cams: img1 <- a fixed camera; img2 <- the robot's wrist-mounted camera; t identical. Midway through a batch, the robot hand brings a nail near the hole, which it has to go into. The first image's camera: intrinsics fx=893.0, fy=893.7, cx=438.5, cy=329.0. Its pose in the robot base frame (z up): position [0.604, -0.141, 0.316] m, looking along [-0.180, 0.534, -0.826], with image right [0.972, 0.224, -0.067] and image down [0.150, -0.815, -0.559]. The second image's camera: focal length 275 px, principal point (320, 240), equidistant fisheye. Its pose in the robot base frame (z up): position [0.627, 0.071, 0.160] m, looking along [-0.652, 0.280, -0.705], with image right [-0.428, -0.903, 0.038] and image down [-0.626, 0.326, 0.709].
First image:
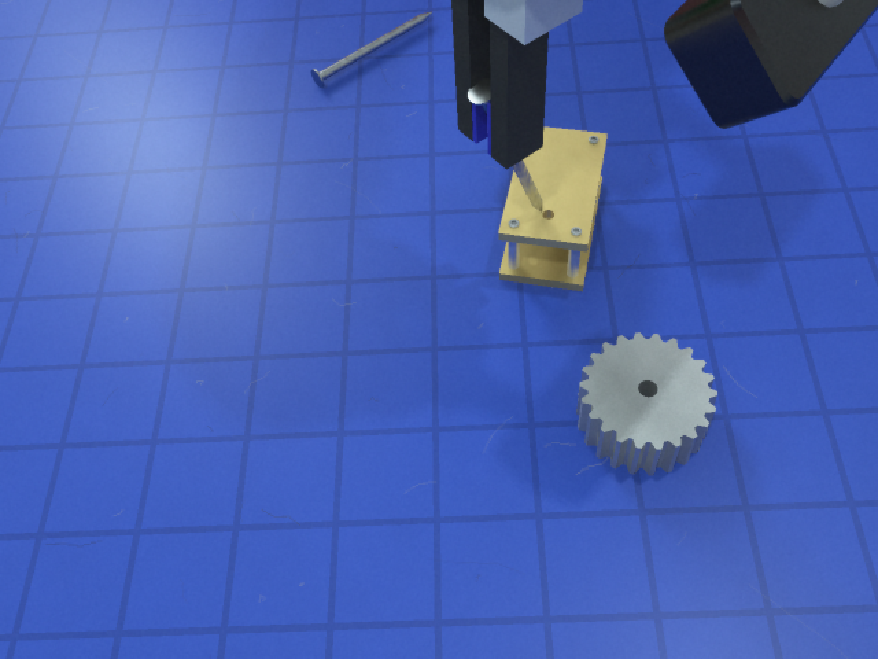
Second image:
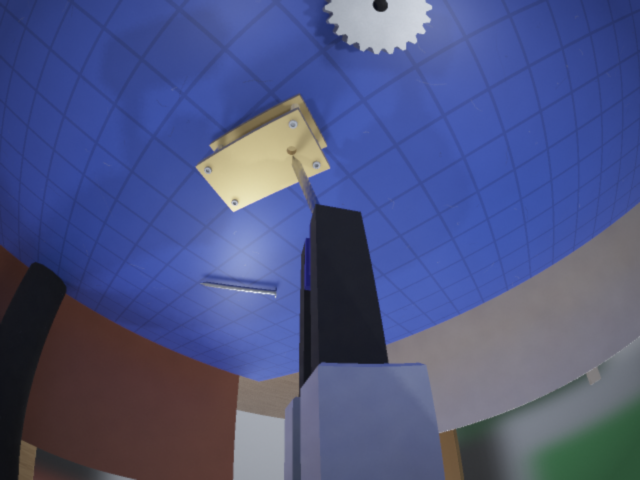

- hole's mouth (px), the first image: (548, 214)
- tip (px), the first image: (541, 211)
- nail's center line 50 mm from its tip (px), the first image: (506, 140)
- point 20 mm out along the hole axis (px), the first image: (550, 181)
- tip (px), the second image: (292, 156)
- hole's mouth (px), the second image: (291, 150)
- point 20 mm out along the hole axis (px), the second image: (289, 170)
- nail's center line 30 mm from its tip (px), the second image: (309, 194)
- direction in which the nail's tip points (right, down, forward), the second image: [-0.31, -0.77, 0.55]
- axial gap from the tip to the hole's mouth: 0 mm
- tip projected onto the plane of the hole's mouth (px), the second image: (292, 155)
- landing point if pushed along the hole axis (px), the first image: (541, 212)
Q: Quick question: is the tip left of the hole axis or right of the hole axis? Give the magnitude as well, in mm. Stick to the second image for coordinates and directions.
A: right, 1 mm
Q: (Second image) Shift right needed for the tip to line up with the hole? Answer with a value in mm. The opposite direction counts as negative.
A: -1
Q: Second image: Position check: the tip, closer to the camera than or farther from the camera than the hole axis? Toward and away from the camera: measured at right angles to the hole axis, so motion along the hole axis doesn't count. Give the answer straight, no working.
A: farther
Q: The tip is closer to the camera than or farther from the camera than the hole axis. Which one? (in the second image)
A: farther
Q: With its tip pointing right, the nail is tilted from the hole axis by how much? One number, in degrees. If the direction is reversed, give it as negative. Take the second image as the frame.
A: -17
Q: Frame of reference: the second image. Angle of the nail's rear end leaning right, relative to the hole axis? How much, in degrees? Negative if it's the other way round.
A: +17
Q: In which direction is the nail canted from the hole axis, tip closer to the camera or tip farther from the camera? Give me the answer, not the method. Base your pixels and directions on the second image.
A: closer
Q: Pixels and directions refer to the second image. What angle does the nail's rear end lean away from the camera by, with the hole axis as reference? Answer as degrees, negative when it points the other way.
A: +7
